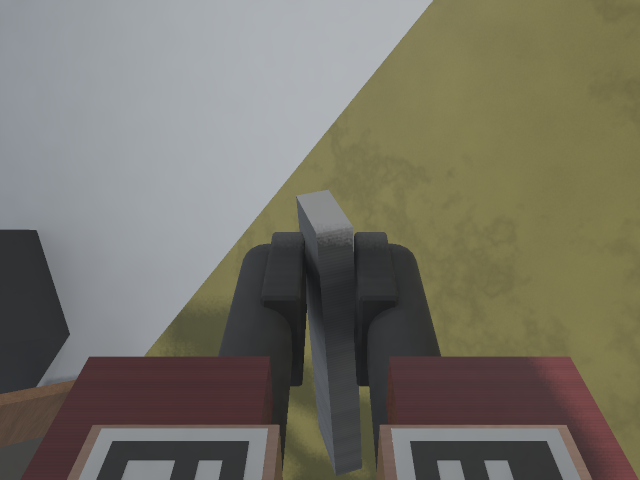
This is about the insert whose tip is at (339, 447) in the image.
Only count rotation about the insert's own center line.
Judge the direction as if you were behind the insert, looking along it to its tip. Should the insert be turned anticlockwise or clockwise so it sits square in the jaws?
Clockwise
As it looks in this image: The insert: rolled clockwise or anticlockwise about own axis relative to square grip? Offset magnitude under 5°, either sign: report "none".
Anticlockwise
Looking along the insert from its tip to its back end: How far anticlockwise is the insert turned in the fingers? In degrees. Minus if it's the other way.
-16
